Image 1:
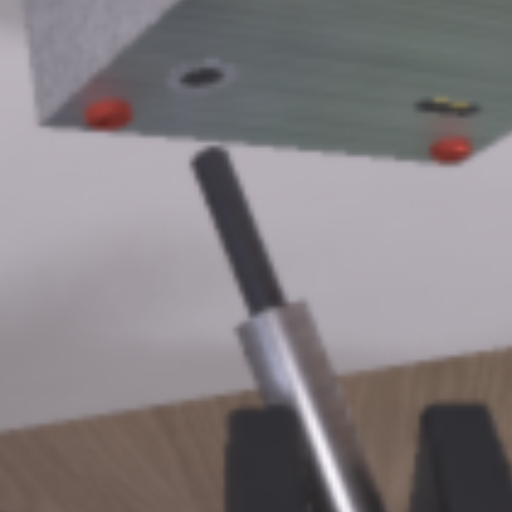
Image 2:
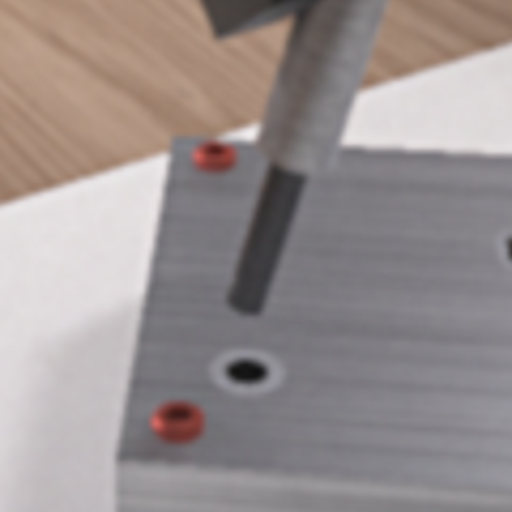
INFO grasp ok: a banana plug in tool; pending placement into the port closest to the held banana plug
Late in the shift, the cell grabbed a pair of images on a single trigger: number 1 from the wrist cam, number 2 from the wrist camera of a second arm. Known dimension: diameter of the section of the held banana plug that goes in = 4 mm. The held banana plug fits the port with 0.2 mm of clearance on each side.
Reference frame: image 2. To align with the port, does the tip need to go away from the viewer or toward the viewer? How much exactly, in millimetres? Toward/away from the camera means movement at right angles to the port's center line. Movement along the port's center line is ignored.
Away, 1 mm
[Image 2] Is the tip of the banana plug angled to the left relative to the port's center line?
Yes
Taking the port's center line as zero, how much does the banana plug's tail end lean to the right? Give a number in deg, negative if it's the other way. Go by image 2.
+14
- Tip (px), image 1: [206, 151]
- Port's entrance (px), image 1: [202, 77]
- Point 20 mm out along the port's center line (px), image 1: [231, 261]
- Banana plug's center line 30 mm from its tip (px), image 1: [314, 428]
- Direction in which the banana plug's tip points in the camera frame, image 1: [-0.34, -0.93, 0.12]
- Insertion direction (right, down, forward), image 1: [-0.13, -0.97, 0.21]
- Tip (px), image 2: [243, 308]
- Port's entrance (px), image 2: [246, 372]
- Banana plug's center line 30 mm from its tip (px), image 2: [331, 39]
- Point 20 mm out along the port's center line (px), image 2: [252, 199]
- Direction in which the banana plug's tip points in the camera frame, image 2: [-0.22, 0.86, 0.47]
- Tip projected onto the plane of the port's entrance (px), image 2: [241, 375]
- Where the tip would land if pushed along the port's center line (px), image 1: [194, 79]
